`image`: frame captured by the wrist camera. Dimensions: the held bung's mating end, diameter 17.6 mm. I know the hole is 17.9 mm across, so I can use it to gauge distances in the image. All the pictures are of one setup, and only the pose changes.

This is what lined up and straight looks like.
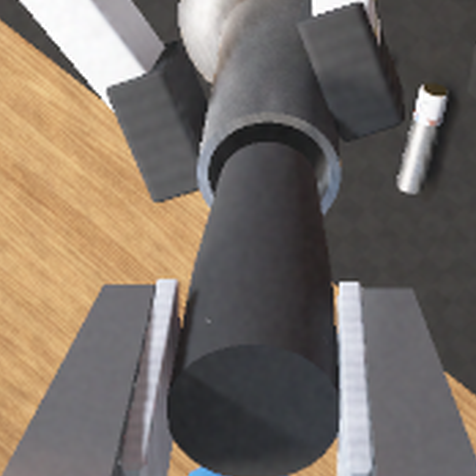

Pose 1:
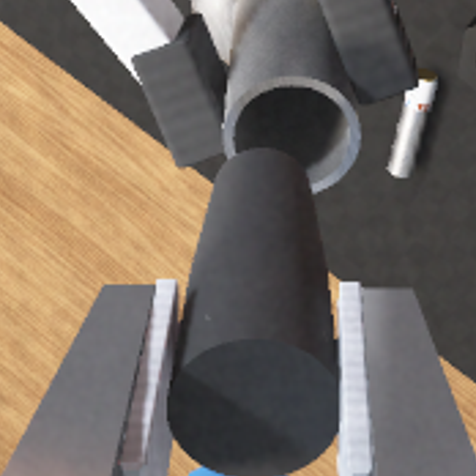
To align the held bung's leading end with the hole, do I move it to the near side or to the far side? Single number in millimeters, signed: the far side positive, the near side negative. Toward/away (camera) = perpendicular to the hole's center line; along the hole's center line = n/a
-3.1
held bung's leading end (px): (262, 191)

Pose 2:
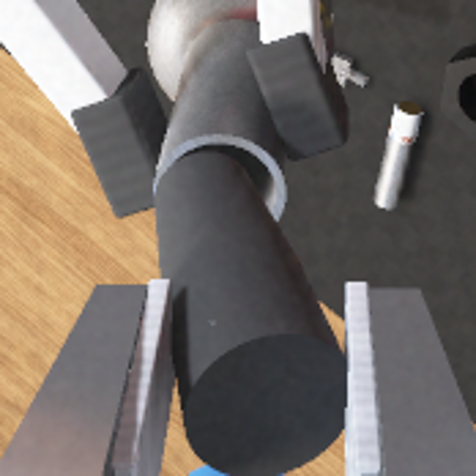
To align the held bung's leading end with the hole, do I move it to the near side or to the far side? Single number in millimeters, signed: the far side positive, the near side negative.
+7.7
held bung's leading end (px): (203, 195)

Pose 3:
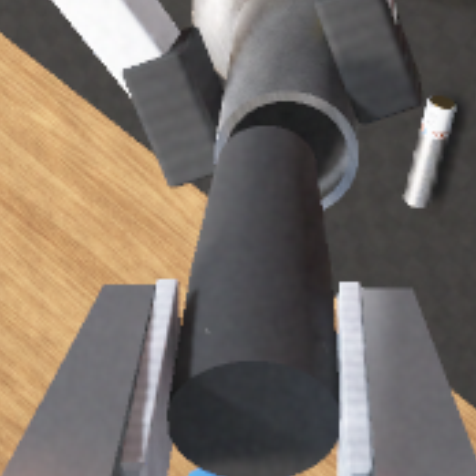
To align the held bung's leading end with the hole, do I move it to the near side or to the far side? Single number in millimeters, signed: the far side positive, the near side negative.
-0.3
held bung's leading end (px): (266, 166)

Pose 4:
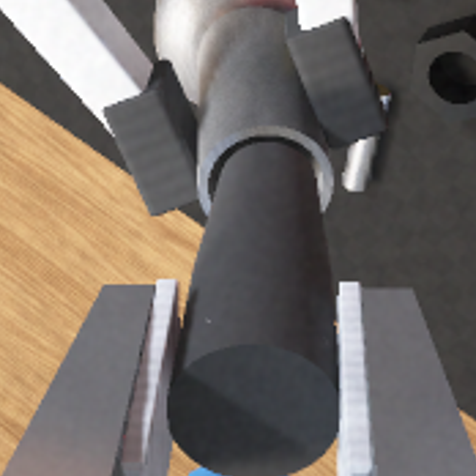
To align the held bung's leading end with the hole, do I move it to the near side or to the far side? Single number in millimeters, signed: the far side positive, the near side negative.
+5.9
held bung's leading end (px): (268, 184)
